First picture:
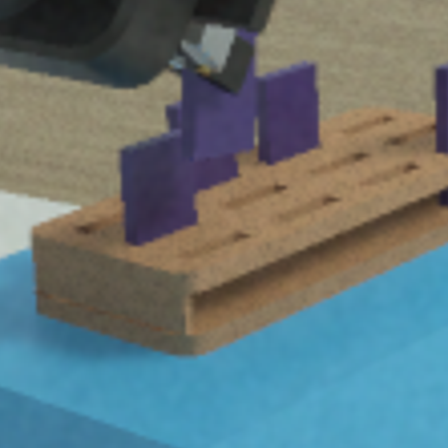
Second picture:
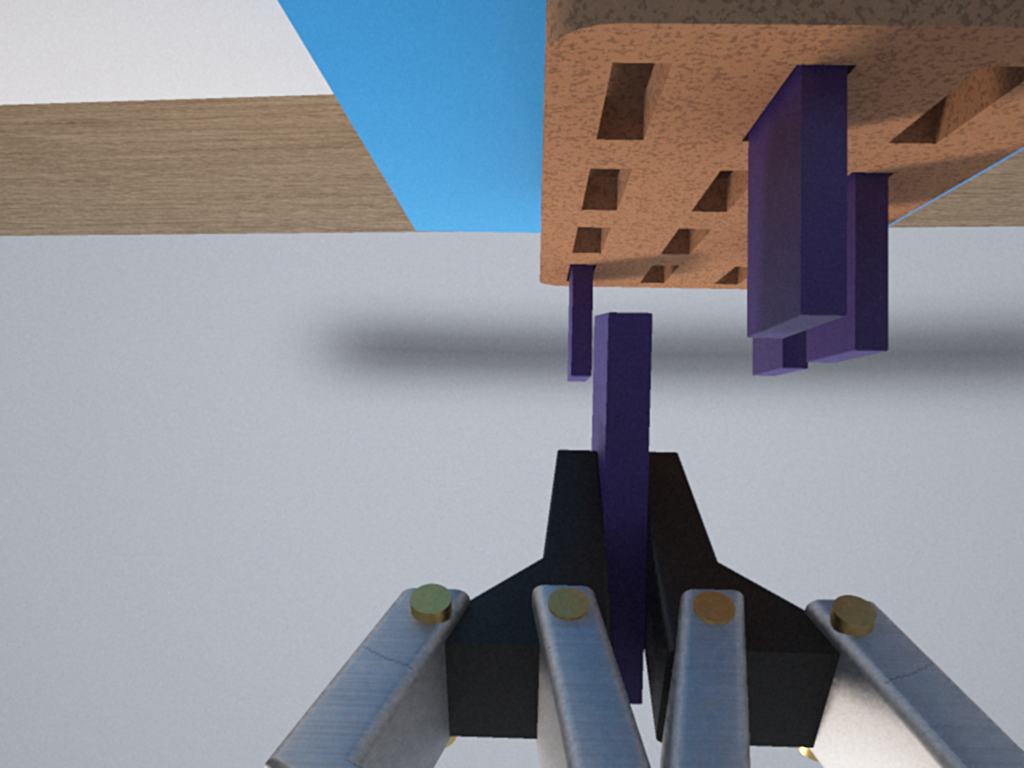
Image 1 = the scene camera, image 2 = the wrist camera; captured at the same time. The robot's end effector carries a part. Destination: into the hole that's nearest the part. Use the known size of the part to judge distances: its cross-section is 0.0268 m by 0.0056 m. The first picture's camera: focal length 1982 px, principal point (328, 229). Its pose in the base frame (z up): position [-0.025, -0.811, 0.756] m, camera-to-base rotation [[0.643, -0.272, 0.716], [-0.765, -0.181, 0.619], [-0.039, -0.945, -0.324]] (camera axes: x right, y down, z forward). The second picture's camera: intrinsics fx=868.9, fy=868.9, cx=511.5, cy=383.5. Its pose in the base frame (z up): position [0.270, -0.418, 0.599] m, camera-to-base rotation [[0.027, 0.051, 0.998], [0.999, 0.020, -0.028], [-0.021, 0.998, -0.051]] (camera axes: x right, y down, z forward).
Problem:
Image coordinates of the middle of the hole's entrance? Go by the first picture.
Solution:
(213, 245)
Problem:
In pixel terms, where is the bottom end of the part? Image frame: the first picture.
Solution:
(218, 154)
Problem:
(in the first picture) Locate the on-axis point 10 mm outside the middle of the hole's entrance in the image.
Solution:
(211, 215)
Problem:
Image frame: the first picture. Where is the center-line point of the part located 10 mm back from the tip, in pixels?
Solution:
(218, 121)
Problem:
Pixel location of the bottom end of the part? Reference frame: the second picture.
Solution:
(620, 314)
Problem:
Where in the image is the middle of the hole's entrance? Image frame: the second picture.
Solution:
(629, 105)
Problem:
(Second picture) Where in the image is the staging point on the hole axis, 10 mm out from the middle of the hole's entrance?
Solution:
(628, 176)
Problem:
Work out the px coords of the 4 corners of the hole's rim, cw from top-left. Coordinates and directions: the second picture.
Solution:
(612, 62), (672, 63), (643, 140), (596, 139)
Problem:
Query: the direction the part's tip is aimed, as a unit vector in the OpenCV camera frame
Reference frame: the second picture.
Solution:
[0.02, -1.00, -0.06]
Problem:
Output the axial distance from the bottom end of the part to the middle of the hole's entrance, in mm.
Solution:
29
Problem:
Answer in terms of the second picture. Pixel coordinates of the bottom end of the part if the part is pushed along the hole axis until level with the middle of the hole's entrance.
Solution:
(623, 116)
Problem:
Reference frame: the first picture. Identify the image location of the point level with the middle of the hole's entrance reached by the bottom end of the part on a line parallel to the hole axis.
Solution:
(223, 242)
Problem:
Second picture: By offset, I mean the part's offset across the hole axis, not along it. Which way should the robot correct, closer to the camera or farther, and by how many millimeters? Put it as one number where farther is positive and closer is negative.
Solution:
-4 mm
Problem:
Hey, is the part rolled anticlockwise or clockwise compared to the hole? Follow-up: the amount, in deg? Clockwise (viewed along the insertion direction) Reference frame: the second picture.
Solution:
0°
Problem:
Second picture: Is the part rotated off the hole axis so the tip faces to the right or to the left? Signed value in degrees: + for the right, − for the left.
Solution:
1
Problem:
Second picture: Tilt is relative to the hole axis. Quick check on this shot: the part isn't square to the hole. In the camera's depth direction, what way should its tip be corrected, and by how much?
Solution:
Away from the camera, 6°
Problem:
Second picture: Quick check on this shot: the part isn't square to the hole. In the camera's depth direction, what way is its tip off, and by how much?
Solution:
Toward the camera, 6°
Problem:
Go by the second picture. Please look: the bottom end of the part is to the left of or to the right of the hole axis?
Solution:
left
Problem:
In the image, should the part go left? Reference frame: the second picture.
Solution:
No
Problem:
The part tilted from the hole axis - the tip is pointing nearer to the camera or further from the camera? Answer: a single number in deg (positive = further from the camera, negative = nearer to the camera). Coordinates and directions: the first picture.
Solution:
-5
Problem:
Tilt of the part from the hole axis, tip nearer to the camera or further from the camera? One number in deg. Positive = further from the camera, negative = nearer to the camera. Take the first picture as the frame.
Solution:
-5
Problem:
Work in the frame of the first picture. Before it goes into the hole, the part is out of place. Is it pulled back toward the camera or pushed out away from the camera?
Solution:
Pushed out
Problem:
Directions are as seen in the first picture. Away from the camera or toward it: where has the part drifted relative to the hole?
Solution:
Away from it
